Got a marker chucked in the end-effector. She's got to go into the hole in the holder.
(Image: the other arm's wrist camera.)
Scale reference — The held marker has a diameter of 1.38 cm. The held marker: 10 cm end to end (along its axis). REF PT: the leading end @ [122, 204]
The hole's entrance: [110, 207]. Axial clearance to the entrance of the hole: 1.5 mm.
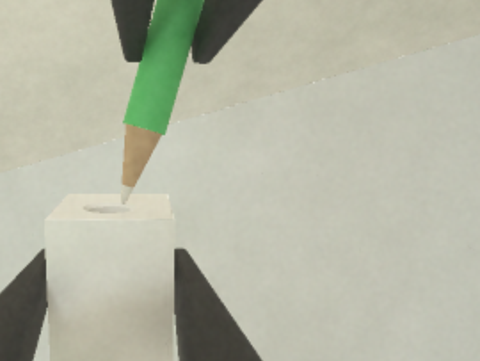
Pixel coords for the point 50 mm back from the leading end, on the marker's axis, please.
[167, 47]

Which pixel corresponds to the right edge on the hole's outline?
[133, 207]

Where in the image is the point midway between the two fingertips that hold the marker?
[166, 53]

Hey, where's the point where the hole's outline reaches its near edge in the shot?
[109, 212]

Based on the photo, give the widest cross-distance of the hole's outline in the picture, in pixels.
47 px

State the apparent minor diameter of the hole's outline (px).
9 px

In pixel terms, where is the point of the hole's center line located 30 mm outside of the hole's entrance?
[108, 112]

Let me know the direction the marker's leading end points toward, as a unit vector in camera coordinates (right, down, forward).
[-0.28, 0.95, 0.12]

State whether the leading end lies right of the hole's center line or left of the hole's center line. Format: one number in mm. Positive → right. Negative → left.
4.1

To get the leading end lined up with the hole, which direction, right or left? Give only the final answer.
left

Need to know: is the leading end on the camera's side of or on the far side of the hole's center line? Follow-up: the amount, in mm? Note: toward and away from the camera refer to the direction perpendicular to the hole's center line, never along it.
Unclear from this view: probably between 11.0 mm to the camera's side and 1.0 mm to the far side. A closer look or another angle would help.

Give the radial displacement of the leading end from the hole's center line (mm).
4.7 mm
